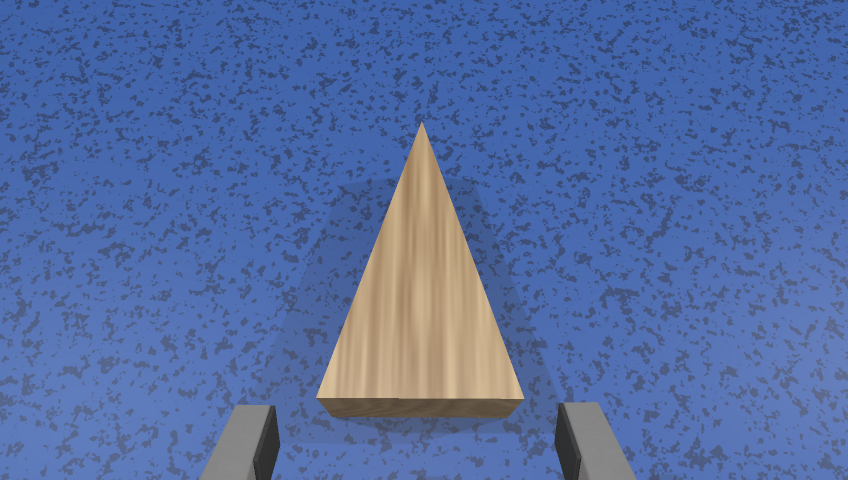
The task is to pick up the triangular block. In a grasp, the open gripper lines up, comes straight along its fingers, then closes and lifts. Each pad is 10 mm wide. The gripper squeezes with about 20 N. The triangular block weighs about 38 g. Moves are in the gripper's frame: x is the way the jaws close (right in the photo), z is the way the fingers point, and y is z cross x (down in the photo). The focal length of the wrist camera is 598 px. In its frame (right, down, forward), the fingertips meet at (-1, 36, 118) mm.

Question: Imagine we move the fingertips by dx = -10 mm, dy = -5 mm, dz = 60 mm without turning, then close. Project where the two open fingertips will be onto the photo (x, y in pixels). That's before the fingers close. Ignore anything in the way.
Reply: (282, 262) and (476, 261)

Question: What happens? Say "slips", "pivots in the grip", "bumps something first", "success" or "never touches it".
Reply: bumps something first

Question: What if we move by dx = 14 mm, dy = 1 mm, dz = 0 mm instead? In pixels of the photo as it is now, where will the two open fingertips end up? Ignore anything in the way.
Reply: (349, 430) and (625, 427)

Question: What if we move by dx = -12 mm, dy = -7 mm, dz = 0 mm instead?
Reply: (209, 399) and (495, 396)

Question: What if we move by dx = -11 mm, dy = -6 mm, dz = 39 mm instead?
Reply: (264, 298) and (482, 296)

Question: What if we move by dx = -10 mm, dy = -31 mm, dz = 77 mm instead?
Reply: (287, 158) and (475, 157)
